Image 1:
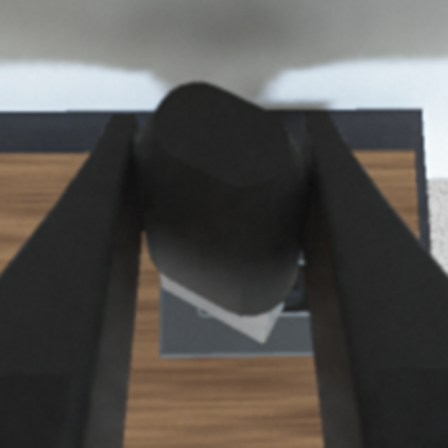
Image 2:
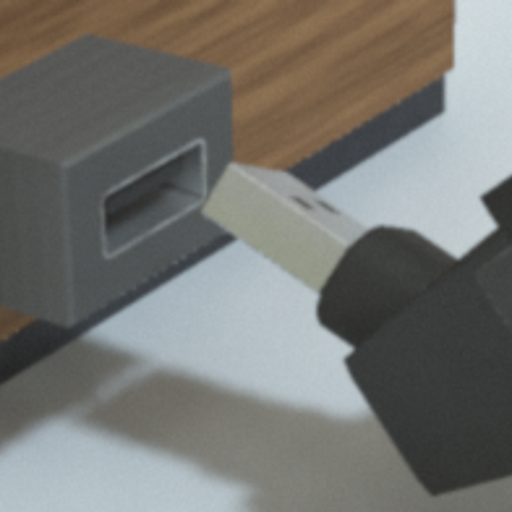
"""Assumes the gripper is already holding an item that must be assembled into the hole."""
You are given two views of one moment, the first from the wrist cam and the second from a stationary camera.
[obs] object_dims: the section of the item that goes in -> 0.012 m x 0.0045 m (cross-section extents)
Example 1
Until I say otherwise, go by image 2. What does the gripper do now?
Tilt the item's tail end 17.6° toward the top of the picture and 11.8° to the near side, pivoting on its leading end. Twist it 29.4° counterclockwise, as seen from its tail end. Shift the item 2 mm toward the bottom of the picture and 3 mm to the near side. Then slide it straight in.
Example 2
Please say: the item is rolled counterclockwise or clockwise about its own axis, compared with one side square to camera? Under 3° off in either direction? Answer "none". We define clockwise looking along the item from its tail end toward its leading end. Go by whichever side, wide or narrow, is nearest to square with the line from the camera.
counterclockwise
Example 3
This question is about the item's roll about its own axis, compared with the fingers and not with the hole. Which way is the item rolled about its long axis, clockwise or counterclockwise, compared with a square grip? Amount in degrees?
29.4° clockwise
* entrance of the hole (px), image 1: (257, 288)
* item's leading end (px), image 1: (222, 296)
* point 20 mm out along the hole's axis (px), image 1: (269, 299)
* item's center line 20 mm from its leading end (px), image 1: (221, 220)
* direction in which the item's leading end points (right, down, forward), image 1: [-0.01, 0.60, 0.80]
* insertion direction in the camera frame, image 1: [-0.03, 0.27, 0.96]
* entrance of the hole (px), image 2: (154, 197)
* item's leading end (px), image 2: (242, 191)
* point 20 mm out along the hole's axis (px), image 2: (366, 257)
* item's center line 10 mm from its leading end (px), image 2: (342, 260)
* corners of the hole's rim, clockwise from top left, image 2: (102, 197), (202, 140), (203, 198), (105, 256)
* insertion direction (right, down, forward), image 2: [-0.72, -0.32, 0.61]
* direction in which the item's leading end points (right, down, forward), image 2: [-0.72, -0.59, 0.37]
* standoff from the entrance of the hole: 6 mm
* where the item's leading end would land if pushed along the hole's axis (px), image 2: (184, 175)
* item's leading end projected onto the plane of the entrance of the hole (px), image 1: (221, 293)
